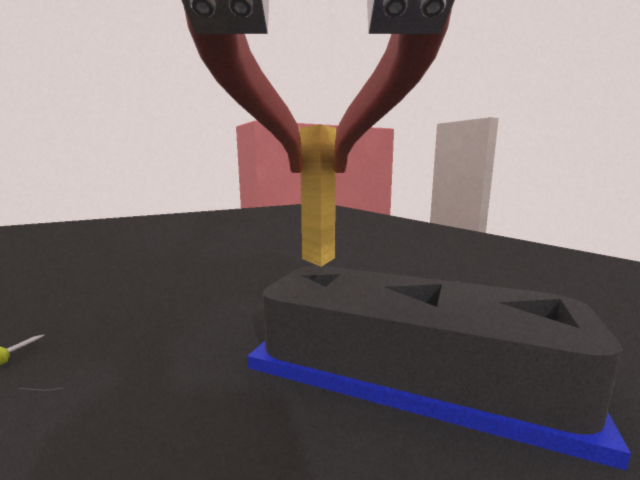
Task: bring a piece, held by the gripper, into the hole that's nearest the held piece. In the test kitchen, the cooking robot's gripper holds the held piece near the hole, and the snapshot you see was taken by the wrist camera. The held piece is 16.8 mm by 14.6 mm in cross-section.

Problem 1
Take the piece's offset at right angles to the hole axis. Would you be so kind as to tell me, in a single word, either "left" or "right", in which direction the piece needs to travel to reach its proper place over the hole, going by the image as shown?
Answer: right
